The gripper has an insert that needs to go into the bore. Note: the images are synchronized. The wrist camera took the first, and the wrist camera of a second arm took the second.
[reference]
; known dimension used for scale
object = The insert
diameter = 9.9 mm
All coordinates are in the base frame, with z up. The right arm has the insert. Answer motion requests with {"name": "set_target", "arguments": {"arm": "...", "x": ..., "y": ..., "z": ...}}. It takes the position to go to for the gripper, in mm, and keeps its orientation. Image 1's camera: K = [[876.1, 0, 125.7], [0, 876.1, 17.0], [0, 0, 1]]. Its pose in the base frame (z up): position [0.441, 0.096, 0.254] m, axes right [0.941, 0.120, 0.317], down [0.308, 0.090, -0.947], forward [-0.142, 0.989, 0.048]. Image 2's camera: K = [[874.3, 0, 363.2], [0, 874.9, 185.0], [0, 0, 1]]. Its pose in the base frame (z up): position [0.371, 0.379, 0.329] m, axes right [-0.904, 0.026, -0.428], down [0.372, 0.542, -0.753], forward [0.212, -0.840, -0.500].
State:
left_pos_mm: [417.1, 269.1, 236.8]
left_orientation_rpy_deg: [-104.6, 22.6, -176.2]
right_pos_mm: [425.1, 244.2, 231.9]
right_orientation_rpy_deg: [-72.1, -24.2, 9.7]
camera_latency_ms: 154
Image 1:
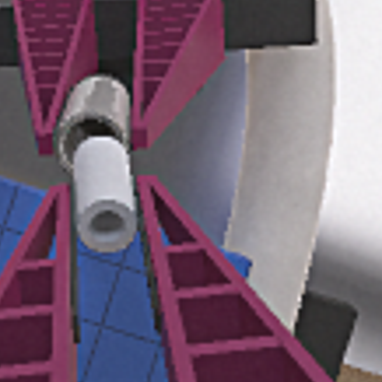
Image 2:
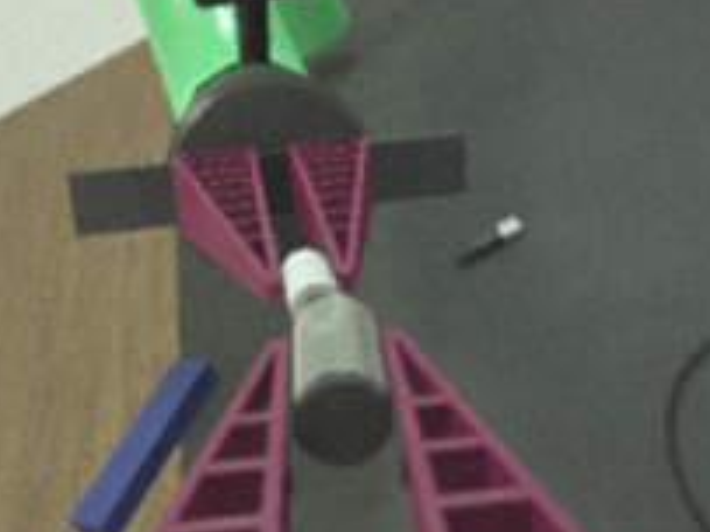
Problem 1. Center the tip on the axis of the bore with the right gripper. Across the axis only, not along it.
{"name": "set_target", "arguments": {"arm": "right", "x": 422.7, "y": 244.1, "z": 230.6}}
